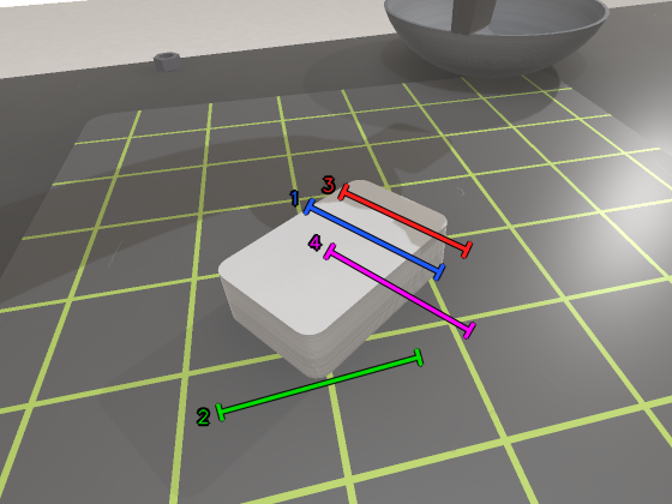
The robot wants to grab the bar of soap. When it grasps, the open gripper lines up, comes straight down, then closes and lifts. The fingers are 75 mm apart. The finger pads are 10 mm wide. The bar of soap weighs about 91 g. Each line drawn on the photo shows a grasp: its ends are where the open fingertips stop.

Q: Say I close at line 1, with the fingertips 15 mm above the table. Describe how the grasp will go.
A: It's held firmly, and lifts cleanly.
